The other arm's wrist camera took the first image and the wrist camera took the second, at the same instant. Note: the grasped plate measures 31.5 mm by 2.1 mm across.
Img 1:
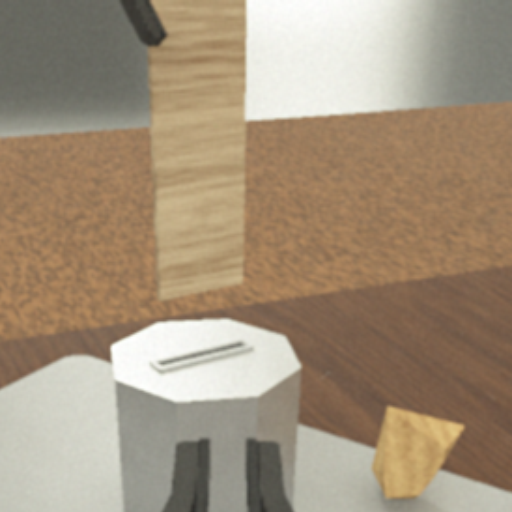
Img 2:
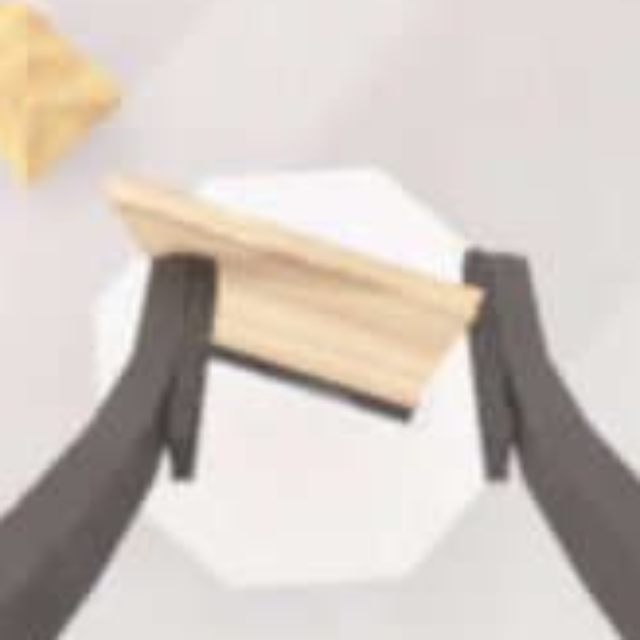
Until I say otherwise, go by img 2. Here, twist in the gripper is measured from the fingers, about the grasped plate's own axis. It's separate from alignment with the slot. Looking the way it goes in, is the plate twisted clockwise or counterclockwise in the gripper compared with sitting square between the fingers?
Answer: It's twisted clockwise in the gripper.
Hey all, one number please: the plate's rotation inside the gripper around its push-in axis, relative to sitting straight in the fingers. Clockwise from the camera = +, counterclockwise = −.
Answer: 19°
